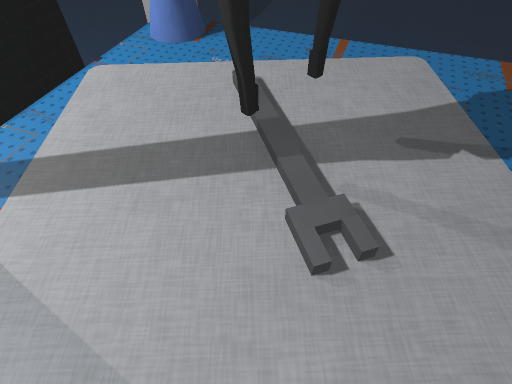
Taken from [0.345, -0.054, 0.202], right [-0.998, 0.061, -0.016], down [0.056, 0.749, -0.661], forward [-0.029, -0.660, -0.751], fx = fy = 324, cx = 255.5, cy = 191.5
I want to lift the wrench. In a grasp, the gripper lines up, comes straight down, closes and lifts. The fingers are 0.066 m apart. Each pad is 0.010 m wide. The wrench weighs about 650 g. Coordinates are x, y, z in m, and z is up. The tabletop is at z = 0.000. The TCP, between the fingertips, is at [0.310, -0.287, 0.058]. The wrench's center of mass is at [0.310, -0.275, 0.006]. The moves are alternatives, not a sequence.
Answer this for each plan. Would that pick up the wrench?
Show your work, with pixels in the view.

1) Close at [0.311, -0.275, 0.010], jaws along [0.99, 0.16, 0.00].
Open fingertips: [246, 152] and [317, 141]
Their height above the table: 0.010 m
Way in: clear.
The fingers overlap it by 0.003 m from their tips.
Width at the pads: 0.022 m
Once gripped, the pads press on it about 5° from head-on.
Weight: about 650 g
Center of mass: [283, 150], 0.001 m horizontally from the middle of where it's gripped
The pads can hold that.
Answer: Yes.

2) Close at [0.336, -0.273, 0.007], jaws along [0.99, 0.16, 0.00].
Open fingertips: [218, 158] and [290, 146]
Their height above the table: 0.007 m
Way in: a finger hits the wrench at [292, 144].
Answer: No.

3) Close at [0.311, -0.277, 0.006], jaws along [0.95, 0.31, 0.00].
Open fingertips: [247, 158] and [313, 140]
Their height above the table: 0.006 m
Way in: clear.
The fingers overlap it by 0.007 m from their tips.
Width at the pads: 0.021 m
Once gripped, the pads press on it head-on.
Weight: about 650 g
Center of mass: [283, 150], 0.003 m horizontally from the middle of where it's gripped
The pads can hold that.
Answer: Yes.
